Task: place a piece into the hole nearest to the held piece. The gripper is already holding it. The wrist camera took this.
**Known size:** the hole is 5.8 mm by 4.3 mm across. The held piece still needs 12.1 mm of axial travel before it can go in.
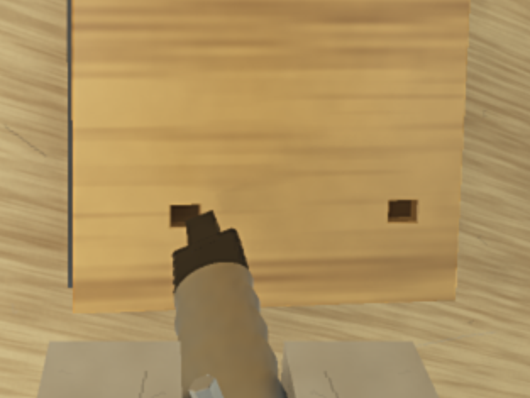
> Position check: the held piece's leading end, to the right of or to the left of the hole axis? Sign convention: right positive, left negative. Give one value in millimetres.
2.6
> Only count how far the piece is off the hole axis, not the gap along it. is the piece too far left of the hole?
no
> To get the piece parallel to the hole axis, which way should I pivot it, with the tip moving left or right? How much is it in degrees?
left, 4 degrees
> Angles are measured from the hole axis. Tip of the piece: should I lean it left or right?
Left.
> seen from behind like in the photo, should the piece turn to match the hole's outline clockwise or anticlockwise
clockwise
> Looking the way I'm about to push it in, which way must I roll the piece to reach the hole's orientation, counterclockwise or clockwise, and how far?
Clockwise, 23°.
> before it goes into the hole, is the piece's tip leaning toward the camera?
no
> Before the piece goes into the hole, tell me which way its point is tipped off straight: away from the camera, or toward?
Away
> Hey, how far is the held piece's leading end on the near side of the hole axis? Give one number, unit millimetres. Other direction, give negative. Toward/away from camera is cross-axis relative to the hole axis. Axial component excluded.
2.1
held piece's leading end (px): (202, 224)
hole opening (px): (185, 216)
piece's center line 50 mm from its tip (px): (227, 378)
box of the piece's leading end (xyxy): [185, 209, 220, 239]
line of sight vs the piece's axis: 19 degrees
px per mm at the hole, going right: 5.3
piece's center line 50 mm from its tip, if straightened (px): (263, 392)
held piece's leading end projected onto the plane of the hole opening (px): (194, 201)
